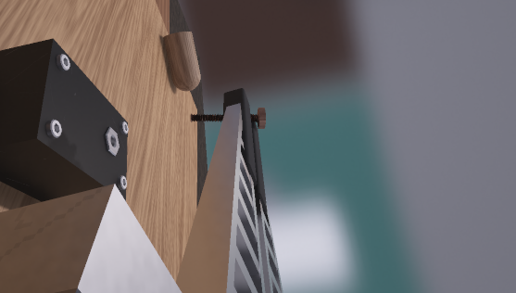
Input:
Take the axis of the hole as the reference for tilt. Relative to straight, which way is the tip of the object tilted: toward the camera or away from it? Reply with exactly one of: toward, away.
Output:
toward
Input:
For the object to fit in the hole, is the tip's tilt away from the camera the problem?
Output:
No
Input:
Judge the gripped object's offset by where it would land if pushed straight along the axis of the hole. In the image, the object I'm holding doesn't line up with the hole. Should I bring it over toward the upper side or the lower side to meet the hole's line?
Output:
lower
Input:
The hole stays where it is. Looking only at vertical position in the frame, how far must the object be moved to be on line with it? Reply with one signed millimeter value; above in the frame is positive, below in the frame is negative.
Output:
-2.8 mm
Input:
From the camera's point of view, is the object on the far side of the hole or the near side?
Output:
The near side
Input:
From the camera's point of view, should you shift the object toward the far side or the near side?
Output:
The far side
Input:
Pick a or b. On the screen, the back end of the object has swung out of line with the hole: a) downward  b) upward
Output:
a
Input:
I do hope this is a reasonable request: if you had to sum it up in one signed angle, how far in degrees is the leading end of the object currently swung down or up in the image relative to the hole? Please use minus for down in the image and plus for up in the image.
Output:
+11°
